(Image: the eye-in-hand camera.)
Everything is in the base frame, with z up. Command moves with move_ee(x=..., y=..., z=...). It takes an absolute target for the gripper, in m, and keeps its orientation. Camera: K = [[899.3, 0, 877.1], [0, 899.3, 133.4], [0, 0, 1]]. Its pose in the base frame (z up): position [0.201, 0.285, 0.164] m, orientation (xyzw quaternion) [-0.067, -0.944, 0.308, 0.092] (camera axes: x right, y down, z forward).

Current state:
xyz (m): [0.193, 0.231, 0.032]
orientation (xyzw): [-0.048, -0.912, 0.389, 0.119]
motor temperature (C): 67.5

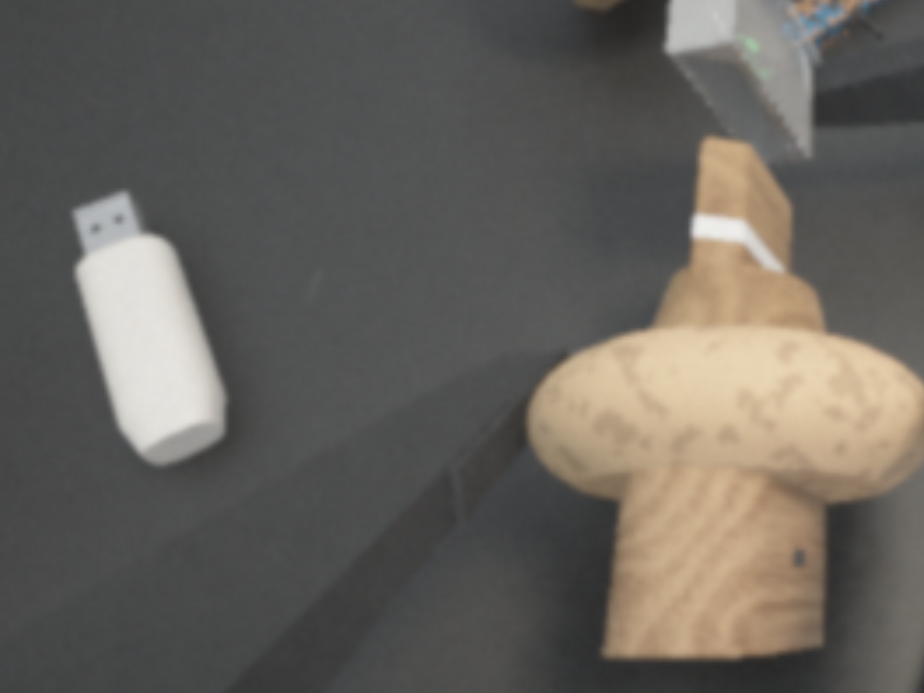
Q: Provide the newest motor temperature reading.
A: 67.5 C
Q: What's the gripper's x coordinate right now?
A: 0.193 m
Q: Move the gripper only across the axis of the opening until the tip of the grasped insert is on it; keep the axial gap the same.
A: move_ee(x=0.195, y=0.231, z=0.040)
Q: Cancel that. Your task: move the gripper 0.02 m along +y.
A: move_ee(x=0.193, y=0.251, z=0.032)
